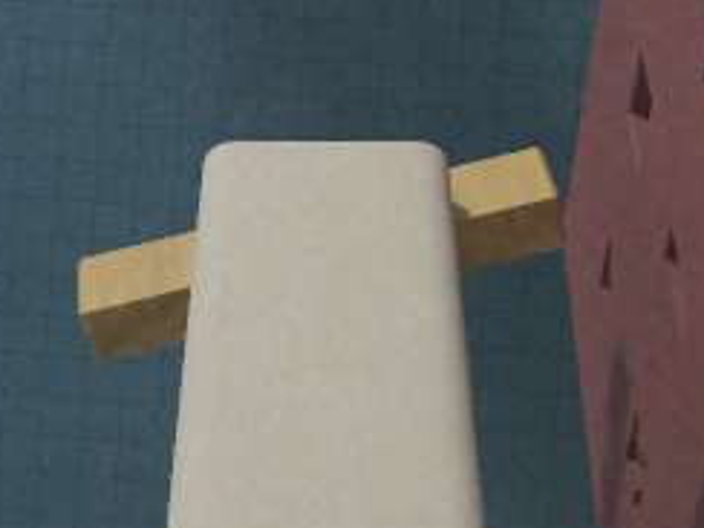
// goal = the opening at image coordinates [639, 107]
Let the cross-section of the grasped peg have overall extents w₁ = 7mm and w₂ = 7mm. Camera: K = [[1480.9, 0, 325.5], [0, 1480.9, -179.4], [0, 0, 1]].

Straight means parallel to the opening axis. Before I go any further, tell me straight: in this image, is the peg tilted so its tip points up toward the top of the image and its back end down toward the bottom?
Yes
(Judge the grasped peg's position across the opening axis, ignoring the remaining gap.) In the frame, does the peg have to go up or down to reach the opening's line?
It has to go up in the frame.
